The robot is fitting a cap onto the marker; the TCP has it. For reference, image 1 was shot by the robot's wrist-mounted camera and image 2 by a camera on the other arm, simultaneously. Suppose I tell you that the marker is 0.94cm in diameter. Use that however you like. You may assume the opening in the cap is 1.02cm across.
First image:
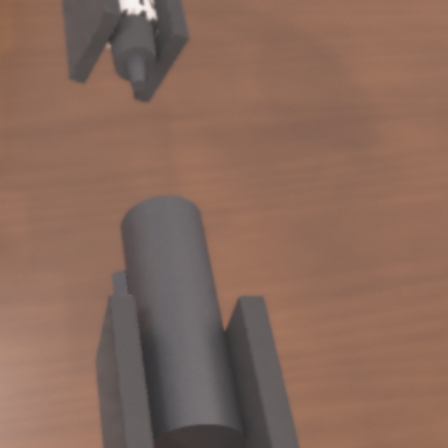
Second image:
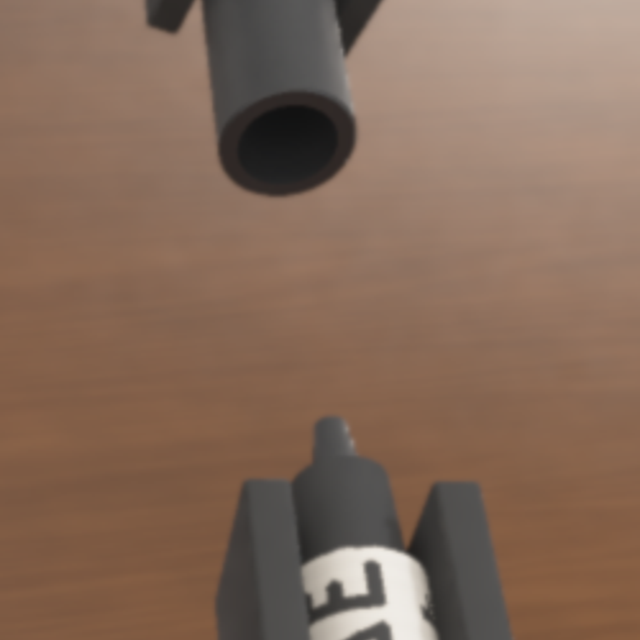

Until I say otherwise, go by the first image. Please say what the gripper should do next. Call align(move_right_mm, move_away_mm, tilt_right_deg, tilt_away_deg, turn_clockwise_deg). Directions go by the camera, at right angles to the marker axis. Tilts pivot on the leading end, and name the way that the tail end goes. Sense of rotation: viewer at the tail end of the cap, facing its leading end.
align(0.0, 0.0, 0, 0, 0)
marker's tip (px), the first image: [138, 85]
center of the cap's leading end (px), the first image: [160, 222]
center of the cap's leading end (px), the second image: [287, 145]
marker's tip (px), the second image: [329, 426]
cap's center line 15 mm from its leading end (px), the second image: [273, 52]
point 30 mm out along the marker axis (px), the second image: [295, 196]
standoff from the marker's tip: 37.5 mm
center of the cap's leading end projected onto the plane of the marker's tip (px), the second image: [329, 426]
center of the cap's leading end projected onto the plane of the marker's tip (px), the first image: [138, 85]
